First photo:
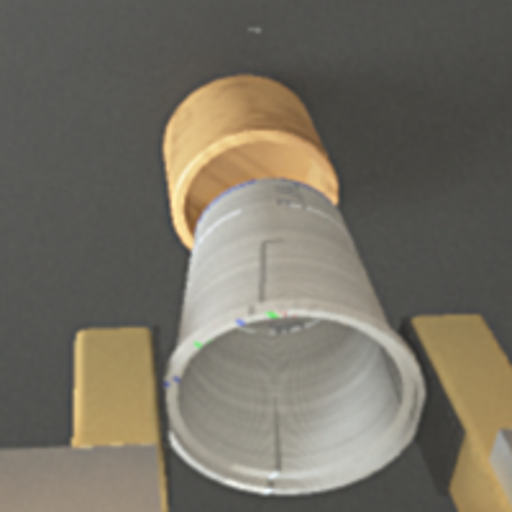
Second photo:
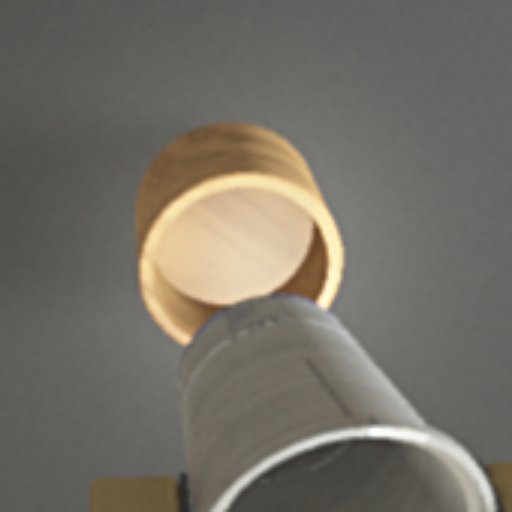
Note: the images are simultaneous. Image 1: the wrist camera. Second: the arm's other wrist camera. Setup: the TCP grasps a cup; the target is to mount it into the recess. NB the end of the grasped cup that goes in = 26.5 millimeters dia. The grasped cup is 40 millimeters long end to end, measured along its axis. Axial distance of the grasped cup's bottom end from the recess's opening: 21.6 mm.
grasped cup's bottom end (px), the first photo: (269, 242)
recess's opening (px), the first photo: (255, 205)
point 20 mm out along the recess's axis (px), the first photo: (272, 264)
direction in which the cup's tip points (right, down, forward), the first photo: [0.07, -0.59, 0.80]
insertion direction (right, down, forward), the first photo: [-0.03, -0.59, 0.81]
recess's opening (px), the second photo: (240, 271)
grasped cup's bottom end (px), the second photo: (264, 372)
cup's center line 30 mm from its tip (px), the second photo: (319, 499)
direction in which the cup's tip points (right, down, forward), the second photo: [-0.13, -0.54, 0.83]
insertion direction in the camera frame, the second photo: [-0.03, -0.55, 0.84]
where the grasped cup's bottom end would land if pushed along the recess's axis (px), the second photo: (247, 304)
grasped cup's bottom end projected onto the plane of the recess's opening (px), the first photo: (250, 179)

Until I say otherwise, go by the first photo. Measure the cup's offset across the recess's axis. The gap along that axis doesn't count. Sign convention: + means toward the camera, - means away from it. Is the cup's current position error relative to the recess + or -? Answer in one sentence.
The error is +.

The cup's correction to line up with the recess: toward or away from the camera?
Away

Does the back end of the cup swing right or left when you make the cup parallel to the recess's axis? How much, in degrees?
right, 5°

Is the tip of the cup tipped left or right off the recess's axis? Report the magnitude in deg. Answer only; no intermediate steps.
right, 5°
